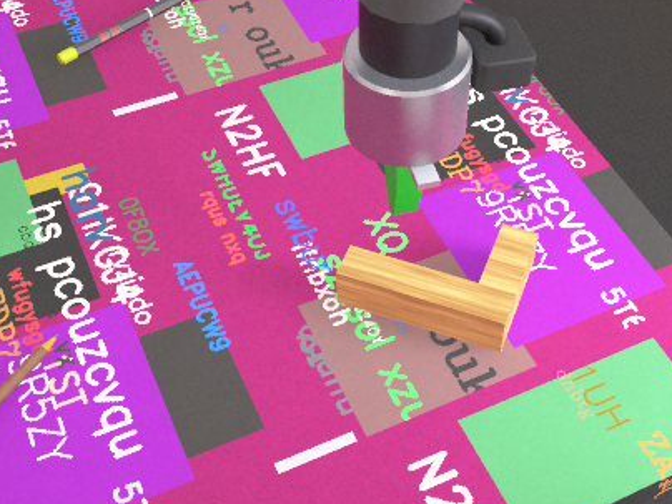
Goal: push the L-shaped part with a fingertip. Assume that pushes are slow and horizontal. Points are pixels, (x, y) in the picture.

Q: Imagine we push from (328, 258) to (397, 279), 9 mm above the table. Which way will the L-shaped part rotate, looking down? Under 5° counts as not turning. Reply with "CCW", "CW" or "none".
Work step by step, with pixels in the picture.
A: In the picture, it goes mostly right.
The center of mass is at (451, 289). Projected to the push's height, it's at (451, 295).
The push's line passes through the center of mass.
Pushing right, through the center of mass, slides it with almost no turn.
Answer: none
